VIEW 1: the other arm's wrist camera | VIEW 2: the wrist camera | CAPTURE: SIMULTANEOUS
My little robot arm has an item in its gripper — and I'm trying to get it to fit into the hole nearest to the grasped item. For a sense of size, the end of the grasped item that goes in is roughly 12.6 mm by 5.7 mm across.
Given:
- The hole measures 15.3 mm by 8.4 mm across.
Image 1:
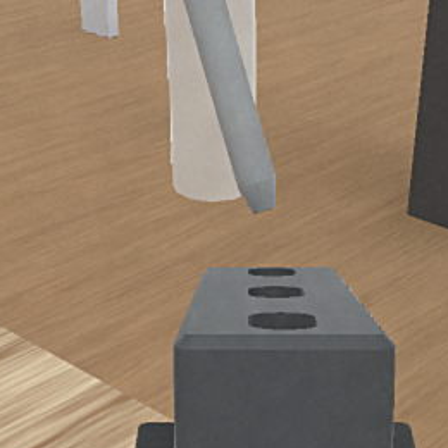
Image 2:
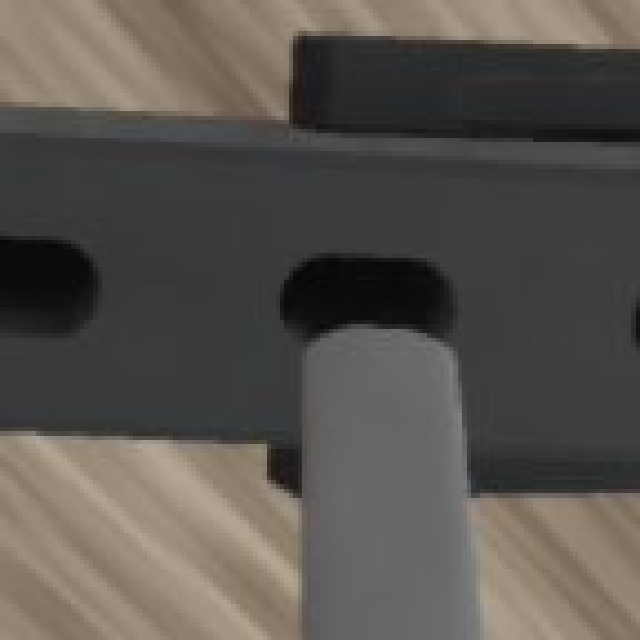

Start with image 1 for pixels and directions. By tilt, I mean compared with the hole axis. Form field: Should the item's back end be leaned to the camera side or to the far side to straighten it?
The back end should be leaned 3° to the camera side.
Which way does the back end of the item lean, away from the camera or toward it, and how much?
Away from the camera, 3 degrees.
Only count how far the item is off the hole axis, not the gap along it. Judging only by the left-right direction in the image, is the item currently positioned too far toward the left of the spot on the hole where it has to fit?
Yes
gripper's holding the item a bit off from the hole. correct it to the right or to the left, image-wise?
to the right
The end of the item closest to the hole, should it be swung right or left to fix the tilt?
It should be swung left.
